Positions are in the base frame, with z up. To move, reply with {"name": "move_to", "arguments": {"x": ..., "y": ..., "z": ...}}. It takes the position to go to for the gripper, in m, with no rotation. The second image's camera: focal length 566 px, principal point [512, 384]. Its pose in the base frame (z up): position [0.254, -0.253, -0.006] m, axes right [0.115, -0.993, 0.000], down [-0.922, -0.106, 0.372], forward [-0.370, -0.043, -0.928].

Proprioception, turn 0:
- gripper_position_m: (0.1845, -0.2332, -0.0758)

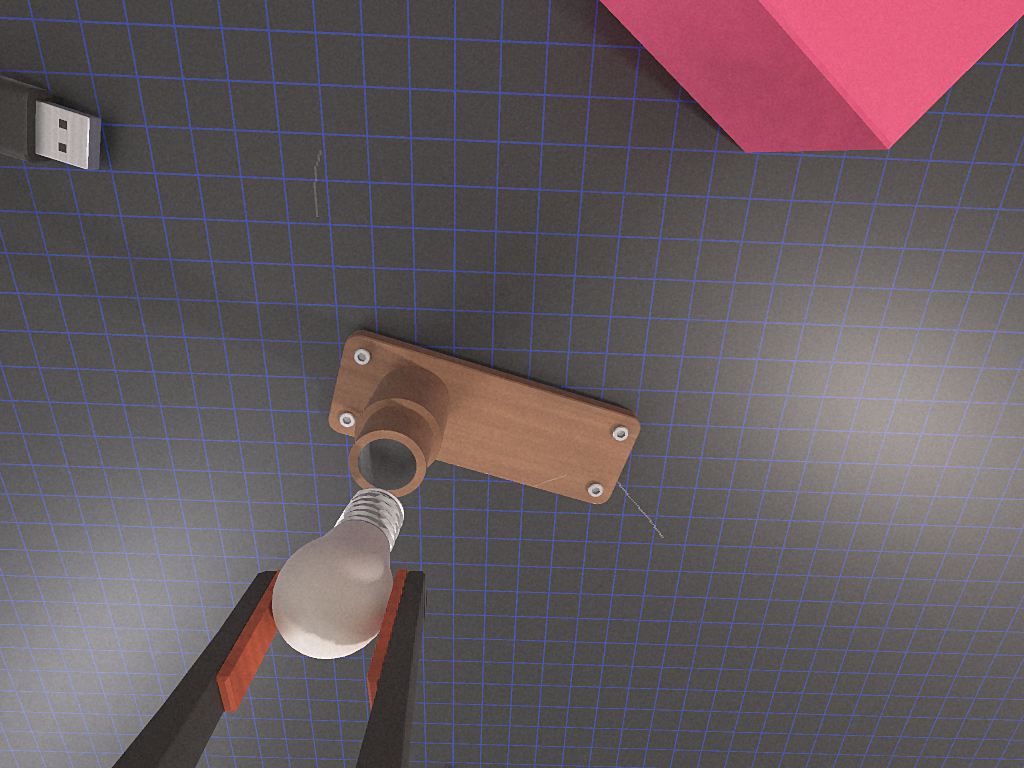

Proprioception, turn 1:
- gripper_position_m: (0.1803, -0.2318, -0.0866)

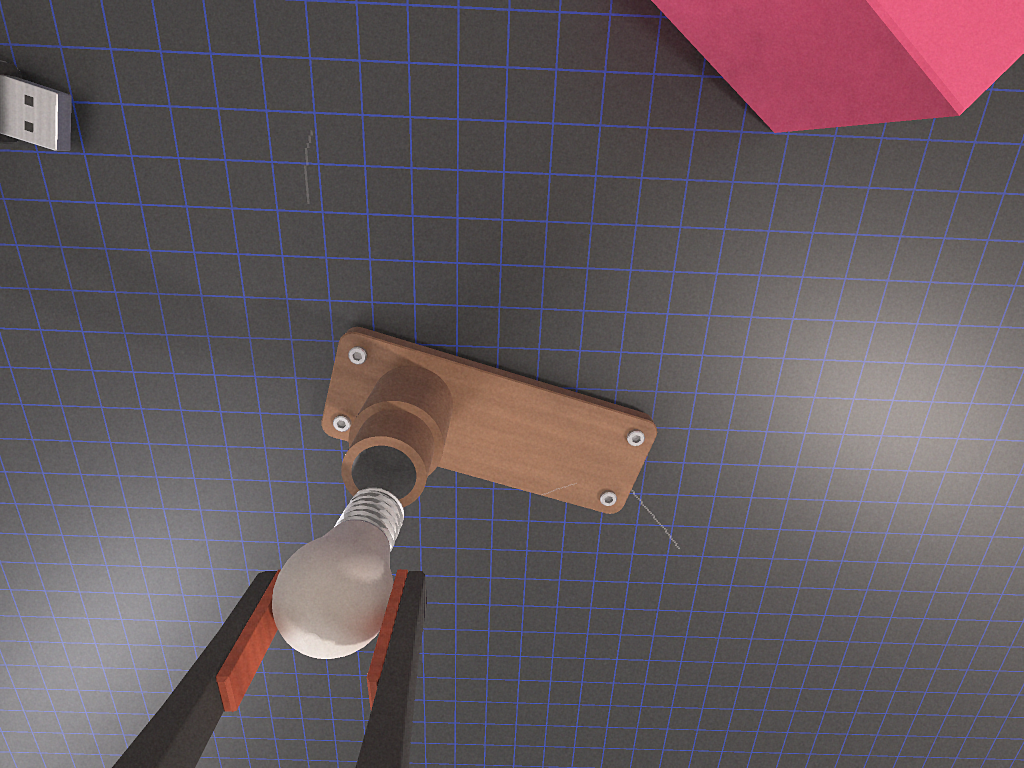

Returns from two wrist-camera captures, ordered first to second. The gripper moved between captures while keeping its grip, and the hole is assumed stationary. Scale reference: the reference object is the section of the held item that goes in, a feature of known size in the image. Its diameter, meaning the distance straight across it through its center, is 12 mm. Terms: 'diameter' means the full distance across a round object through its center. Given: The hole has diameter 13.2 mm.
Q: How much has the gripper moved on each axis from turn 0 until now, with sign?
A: (-0.0042, 0.0014, -0.0108)

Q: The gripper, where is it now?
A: (0.1803, -0.2318, -0.0866)
